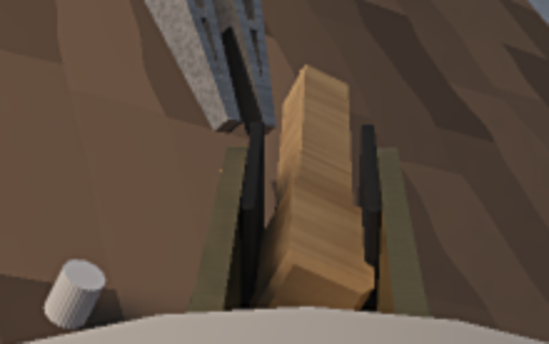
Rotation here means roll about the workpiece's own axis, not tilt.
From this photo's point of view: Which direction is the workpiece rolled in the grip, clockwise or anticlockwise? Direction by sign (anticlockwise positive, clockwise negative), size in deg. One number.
-26
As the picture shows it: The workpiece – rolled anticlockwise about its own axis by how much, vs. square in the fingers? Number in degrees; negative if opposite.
-26
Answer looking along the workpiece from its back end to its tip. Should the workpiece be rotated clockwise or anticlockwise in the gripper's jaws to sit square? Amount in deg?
26° anticlockwise
